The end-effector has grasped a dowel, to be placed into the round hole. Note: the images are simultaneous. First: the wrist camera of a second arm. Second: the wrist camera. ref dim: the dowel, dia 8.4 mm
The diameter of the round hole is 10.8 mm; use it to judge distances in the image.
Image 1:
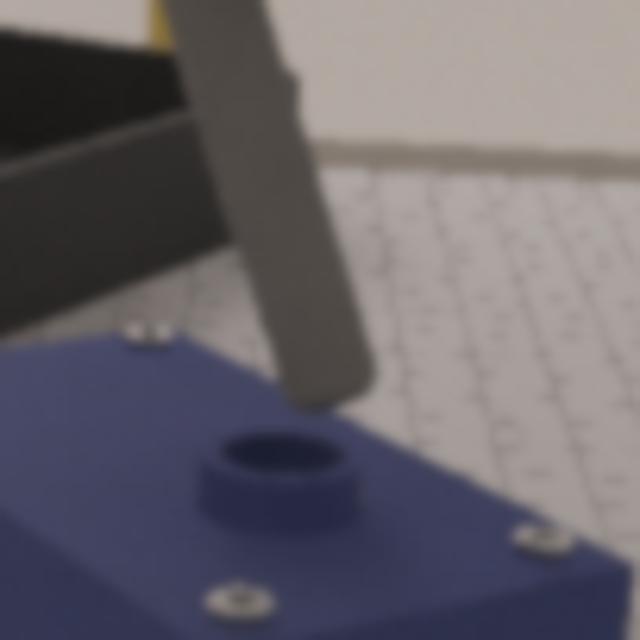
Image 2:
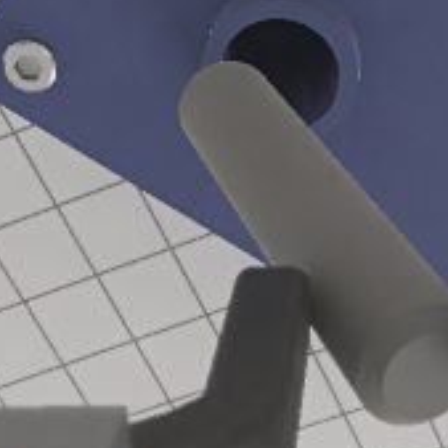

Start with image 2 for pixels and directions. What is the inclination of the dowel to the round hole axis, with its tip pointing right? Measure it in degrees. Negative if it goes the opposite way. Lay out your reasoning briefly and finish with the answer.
Tip at (223, 102)
30 mm back along its center line: (340, 258)
If it were straight, that would be at (173, 270)
The difference has a component of 159.4 px right
At about 15.03 px/mm, that's 159.4 / 15.03 = 10.6 mm
Its tail end leans asin(10.6 / 30) = 21° that way, so its tip points left
So: -21

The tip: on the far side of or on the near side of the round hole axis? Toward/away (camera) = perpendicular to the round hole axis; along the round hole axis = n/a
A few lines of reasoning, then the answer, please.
Image 2: tip at (223, 102), round hole at (279, 76)
Image 1: tip at (337, 402), round hole at (281, 453)
Let g be the gap along the axis, d the offset away from image 2's camera, and s the offset to the right in image 2
s ≈ -4.3 mm
In image 2 it looks 3.2 mm out along the axis: 0.35 g + 0.93 d + 0.05 s = 3.2
In image 1 it looks 4.5 mm out along the axis: 0.94 g + 0.26 d + 0.2 s = 4.5
Solving: g = 5.2 mm, d = 1.7 mm
So: far side

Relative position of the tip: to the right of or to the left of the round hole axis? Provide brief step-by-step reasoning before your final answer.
Tip at (223, 102), round hole at (279, 76)
Gap along the axis ≈ 5.1 mm
Pushed straight in, it lands at (229, 81)
Its miss has a component of 47.8 px left
Scale that way ≈ 11.21 px/mm
Offset = 47.8 / 11.21 = 4.3 mm
So: left

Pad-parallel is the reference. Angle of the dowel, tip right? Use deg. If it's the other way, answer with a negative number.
-21
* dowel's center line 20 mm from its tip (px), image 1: (265, 171)
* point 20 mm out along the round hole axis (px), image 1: (292, 222)
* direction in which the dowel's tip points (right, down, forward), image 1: [0.29, 0.93, 0.23]
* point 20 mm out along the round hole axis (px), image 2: (261, 168)
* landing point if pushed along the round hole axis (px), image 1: (333, 460)

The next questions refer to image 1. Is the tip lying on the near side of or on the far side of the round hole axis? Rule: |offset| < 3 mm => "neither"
neither
